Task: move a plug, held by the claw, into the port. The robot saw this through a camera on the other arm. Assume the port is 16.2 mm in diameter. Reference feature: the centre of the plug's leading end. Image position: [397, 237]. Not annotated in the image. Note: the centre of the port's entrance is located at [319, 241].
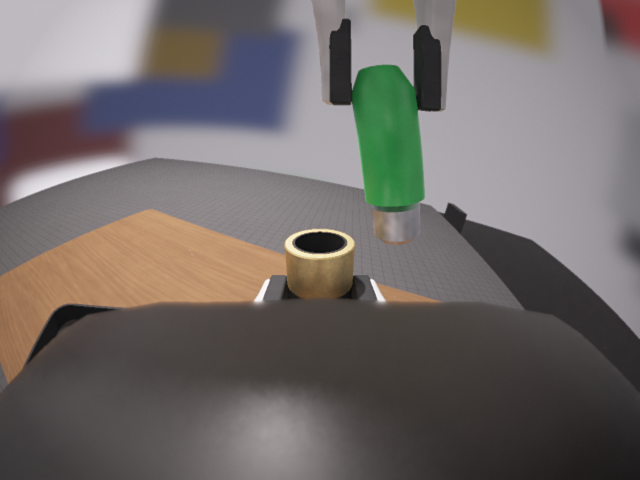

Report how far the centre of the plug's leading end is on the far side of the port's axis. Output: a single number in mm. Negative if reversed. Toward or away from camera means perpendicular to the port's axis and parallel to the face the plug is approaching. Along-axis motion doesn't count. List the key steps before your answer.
Tip at [397, 237], port at [319, 241]
Gap along the axis ≈ 1.0 mm
Pushed straight in, it lands at [397, 240]
Its miss has a component of 6.2 px away from the camera
Scale that way ≈ 1.25 px/mm
Offset = 6.2 / 1.25 = 5.0 mm
=> 5.0
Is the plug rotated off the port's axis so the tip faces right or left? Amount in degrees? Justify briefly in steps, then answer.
Tip at [397, 237]
50 mm back along its center line: [380, 82]
If it were straight, that would be at [407, 82]
The difference has a component of 26.8 px left
At about 3.36 px/mm, that's 26.8 / 3.36 = 8.0 mm
Its tail end leans asin(8.0 / 50) = 9° that way, so its tip points right
=> right, 9 degrees
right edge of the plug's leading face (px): [413, 236]
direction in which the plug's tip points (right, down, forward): [0.16, 0.91, 0.39]
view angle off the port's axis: 66 degrees
